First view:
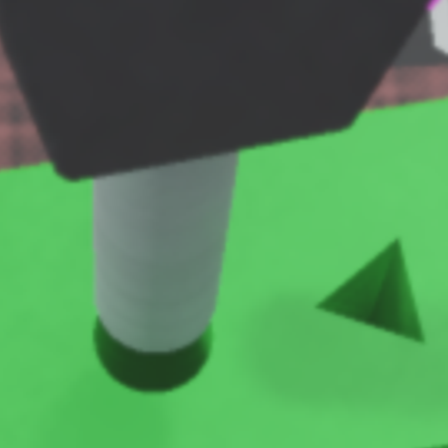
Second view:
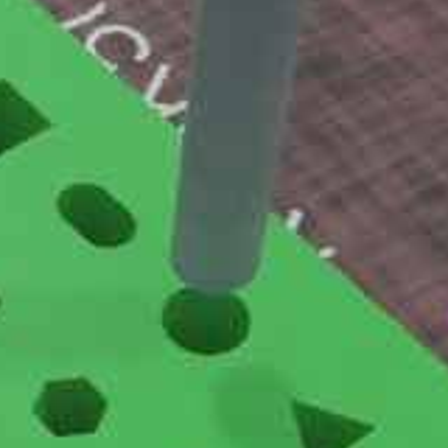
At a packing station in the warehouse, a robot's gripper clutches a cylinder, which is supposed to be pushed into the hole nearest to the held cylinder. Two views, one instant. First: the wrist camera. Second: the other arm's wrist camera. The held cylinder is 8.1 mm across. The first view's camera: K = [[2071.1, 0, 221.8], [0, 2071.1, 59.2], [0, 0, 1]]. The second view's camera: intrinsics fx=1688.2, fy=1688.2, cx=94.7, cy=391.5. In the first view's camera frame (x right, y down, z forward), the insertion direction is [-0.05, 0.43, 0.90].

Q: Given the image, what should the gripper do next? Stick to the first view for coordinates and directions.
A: It's lined up and straight, so guide it straight in.
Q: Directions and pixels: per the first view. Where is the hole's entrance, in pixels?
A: (153, 335)
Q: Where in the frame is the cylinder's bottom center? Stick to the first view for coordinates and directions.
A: (155, 295)
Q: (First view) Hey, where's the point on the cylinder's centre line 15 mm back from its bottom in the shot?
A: (161, 211)
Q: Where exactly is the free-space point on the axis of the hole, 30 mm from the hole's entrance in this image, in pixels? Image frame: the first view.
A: (163, 169)
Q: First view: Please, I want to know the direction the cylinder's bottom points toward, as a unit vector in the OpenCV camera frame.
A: [-0.05, 0.43, 0.90]
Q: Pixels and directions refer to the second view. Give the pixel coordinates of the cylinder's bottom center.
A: (214, 261)
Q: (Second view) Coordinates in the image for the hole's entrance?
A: (206, 319)
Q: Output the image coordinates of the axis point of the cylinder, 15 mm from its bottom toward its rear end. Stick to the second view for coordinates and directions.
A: (231, 144)
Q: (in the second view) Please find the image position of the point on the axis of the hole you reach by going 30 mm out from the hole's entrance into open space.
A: (238, 86)
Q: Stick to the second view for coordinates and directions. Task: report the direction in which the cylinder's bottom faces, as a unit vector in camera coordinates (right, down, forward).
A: [-0.03, 0.57, 0.82]
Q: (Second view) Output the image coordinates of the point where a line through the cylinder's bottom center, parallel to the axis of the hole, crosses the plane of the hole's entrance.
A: (206, 319)
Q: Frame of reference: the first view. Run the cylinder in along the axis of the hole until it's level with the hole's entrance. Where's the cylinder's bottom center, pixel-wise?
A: (153, 335)
